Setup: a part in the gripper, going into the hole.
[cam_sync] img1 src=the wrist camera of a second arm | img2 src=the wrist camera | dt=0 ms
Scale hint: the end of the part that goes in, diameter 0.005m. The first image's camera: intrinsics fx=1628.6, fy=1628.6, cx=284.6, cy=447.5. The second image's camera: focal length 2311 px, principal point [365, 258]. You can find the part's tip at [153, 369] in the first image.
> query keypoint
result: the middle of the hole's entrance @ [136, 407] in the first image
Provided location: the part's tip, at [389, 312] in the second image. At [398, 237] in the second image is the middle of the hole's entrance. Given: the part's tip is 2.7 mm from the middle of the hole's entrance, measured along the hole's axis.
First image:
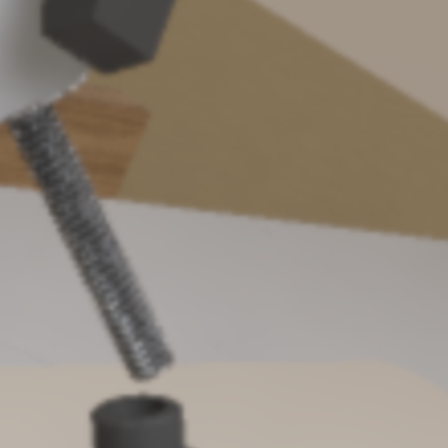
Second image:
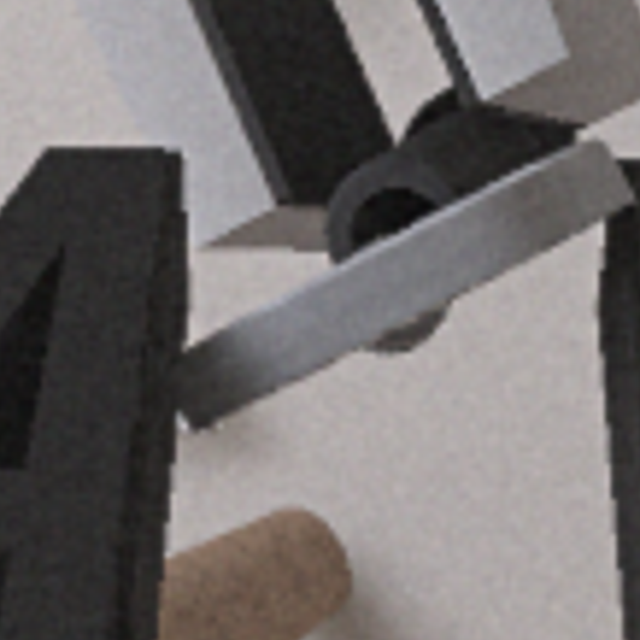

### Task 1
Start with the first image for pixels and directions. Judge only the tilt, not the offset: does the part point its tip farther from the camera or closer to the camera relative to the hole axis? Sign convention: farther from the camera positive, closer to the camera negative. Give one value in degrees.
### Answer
5.1

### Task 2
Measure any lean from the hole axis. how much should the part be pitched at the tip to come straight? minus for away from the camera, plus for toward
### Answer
+5.1°

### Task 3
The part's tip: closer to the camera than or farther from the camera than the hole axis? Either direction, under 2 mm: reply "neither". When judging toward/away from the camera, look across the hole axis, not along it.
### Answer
Farther

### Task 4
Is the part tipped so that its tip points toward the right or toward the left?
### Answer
Its tip points toward the right.

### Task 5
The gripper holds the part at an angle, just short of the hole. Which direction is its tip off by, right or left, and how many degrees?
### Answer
Right, 20.8 degrees

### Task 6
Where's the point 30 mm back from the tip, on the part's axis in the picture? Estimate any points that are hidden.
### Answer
[16, 87]

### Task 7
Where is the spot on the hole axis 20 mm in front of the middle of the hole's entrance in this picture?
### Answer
[122, 201]

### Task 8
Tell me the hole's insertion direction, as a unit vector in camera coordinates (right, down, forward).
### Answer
[0.03, 0.94, 0.34]

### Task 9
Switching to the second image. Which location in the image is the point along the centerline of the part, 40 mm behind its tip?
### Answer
[399, 279]

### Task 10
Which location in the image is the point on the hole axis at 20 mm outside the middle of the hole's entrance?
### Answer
[294, 316]

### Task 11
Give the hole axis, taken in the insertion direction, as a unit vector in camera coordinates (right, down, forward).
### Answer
[0.27, -0.20, 0.94]

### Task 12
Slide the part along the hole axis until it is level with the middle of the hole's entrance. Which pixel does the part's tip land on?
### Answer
[401, 301]

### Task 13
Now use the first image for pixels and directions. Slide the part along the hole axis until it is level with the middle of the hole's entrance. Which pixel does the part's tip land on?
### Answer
[154, 395]

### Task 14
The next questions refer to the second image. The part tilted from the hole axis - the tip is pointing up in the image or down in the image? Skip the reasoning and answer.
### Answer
Down
